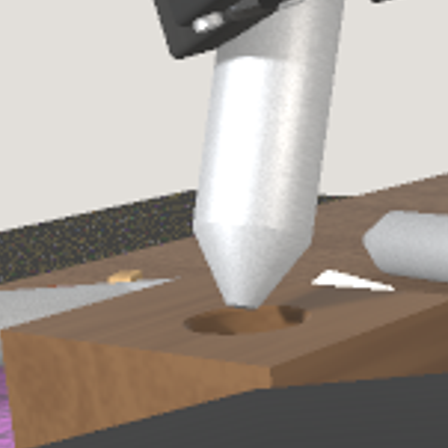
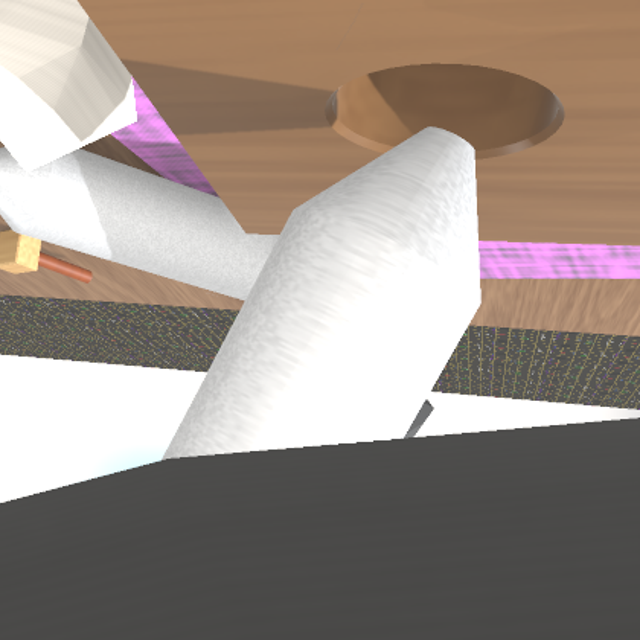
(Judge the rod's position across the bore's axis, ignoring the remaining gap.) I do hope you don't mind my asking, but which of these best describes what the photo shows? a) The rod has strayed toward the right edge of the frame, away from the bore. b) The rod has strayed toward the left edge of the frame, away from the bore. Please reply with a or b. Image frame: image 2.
a
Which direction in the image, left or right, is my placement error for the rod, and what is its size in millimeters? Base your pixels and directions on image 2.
Right, 1.3 mm
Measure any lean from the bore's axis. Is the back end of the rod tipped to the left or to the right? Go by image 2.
left
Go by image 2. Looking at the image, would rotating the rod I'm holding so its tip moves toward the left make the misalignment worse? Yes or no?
No
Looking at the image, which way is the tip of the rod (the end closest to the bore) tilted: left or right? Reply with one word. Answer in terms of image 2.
right
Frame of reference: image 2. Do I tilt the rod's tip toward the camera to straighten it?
No.
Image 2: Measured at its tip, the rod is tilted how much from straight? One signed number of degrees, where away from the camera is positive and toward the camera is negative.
-6°
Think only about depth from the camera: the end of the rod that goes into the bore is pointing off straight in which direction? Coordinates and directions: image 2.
Toward the camera
